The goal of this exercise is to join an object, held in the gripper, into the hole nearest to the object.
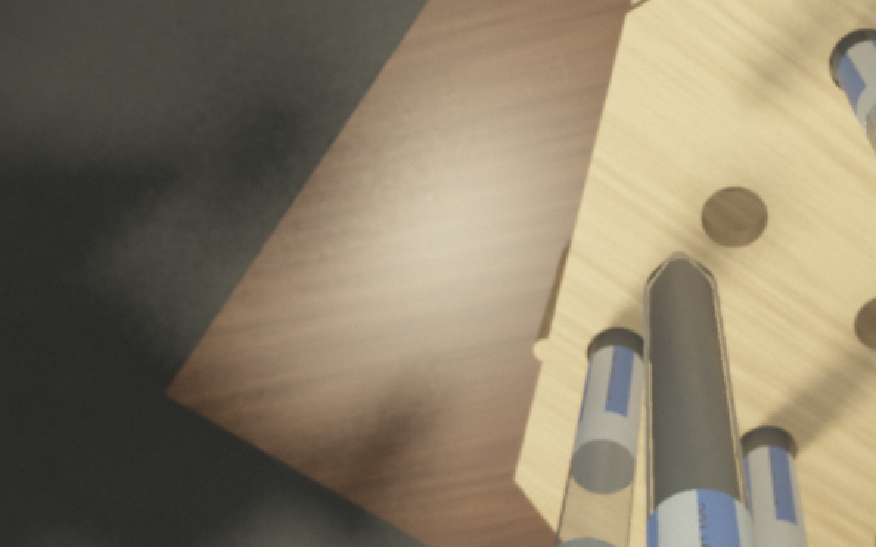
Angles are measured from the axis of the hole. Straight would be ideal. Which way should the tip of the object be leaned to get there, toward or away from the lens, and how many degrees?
Away from the lens, 3°
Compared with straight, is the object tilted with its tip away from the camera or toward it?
It's tilted with its tip toward the camera.
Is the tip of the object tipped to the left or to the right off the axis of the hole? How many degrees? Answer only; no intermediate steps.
left, 3 degrees
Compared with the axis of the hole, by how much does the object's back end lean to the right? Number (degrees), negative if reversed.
3
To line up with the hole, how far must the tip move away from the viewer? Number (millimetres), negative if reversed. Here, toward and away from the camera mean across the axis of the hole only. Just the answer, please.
6
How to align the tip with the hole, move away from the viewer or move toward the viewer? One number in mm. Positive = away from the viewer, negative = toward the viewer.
6
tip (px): (678, 258)
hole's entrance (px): (734, 217)
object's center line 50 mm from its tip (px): (697, 510)
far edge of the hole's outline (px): (735, 247)
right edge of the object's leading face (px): (687, 257)
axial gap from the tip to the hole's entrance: 28 mm
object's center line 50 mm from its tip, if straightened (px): (669, 489)
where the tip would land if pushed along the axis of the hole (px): (681, 185)
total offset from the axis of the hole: 11 mm
